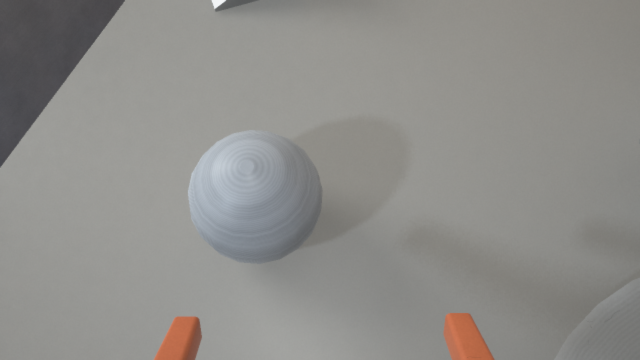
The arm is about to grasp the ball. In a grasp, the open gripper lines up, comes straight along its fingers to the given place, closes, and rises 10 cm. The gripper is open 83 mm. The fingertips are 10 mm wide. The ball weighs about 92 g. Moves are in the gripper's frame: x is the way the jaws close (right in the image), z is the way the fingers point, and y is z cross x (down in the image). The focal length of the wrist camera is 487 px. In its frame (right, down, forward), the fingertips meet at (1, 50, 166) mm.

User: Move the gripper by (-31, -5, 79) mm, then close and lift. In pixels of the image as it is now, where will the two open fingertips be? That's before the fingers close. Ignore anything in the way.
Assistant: (170, 207) and (341, 205)

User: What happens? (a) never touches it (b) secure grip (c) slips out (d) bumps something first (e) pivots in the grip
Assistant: b
